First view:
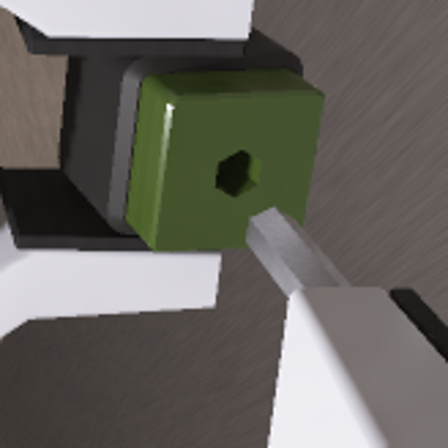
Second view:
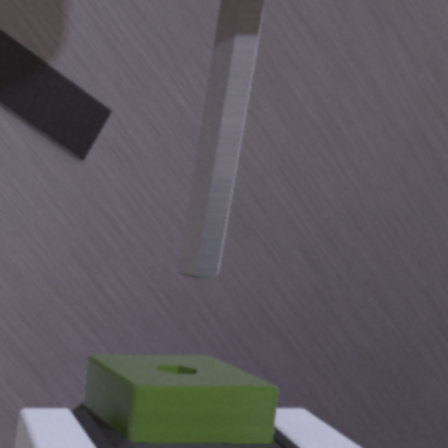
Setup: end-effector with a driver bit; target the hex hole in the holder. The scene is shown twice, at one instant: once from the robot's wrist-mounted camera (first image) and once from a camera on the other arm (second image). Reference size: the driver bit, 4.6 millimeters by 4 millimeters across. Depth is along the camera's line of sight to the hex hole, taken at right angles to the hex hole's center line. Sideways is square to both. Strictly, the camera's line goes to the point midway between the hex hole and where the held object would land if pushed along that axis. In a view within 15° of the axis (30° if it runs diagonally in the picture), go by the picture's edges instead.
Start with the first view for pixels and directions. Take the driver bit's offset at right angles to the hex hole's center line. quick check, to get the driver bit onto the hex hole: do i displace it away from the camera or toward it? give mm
away from the camera, 2.0 mm

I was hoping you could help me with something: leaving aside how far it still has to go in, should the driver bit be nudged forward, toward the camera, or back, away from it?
back

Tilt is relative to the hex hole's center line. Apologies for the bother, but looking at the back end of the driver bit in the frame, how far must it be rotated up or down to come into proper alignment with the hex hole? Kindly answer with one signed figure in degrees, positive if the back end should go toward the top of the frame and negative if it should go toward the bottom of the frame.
+5°

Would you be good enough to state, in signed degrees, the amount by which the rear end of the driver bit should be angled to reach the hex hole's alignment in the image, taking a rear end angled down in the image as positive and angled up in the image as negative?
-5°

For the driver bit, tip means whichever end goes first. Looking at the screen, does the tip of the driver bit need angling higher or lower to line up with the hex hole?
Lower

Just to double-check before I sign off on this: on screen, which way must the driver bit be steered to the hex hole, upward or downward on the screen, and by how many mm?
Upward, 1.9 mm

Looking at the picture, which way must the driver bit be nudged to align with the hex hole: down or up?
Up

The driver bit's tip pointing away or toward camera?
away
